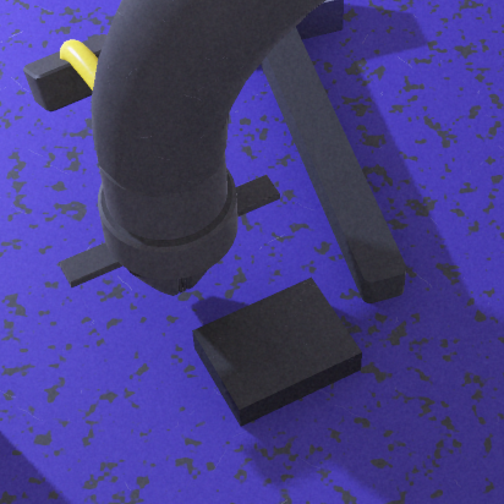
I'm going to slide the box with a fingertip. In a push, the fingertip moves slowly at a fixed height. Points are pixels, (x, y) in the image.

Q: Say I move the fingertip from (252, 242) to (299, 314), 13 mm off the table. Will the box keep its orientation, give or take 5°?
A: No.
